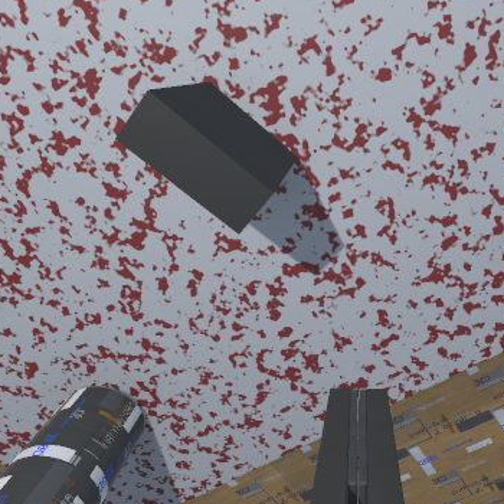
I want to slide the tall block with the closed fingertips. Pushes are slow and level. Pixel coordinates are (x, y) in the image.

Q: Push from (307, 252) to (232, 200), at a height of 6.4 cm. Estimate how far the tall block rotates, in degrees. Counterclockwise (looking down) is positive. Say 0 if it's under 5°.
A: -13
